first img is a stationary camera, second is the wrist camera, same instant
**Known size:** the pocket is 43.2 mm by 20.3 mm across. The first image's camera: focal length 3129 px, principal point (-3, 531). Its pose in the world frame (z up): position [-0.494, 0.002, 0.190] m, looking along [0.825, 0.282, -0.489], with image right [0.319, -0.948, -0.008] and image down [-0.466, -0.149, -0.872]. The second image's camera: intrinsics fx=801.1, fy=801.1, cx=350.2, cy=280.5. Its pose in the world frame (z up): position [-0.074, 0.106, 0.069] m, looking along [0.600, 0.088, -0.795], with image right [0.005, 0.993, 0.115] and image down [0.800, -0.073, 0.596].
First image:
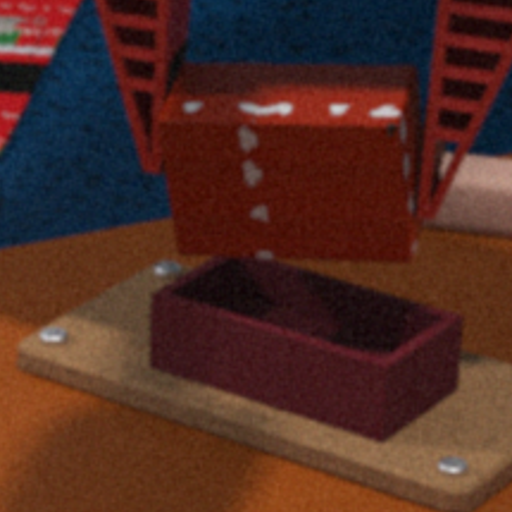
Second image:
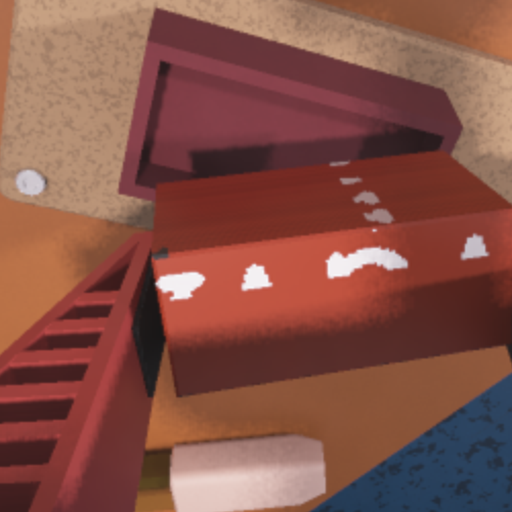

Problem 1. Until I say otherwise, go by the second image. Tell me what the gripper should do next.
Tilt the held block's rear end 6° left and 13° farther from the camera, pivoting on its leading end. Turn it 20° clockwise, as seen from its rear end. Move the held block 1.5 mm left and 4.2 mm closer to the camera. Then guide it straight in.

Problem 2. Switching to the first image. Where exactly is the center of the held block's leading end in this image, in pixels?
(304, 230)

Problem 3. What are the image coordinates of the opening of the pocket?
(305, 304)

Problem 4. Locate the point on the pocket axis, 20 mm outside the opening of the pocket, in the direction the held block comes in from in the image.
(310, 196)

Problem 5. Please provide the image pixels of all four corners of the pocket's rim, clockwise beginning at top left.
(168, 293), (234, 254), (445, 316), (382, 359)

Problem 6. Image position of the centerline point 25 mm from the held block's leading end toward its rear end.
(288, 107)

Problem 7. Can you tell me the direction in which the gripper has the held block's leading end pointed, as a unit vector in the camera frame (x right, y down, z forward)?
[0.16, 0.75, 0.64]

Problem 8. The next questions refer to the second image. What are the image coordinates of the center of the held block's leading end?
(308, 224)

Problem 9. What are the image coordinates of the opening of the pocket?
(290, 160)

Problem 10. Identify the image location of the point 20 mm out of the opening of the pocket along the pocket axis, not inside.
(298, 232)

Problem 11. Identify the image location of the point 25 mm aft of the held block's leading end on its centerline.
(341, 294)

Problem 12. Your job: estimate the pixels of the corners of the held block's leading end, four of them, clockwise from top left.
(156, 183), (442, 149), (444, 261), (176, 298)

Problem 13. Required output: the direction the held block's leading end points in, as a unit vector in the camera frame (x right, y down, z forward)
[-0.20, -0.39, 0.90]

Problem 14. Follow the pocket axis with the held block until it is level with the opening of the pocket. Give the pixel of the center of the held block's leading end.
(303, 182)

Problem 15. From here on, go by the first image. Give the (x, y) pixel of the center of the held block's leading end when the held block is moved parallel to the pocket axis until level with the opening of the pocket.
(301, 293)

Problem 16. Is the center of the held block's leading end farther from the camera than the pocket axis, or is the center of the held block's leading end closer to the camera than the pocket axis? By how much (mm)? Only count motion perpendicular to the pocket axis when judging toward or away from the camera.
farther, 4.4 mm

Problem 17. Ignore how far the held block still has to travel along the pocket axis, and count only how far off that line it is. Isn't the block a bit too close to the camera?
No
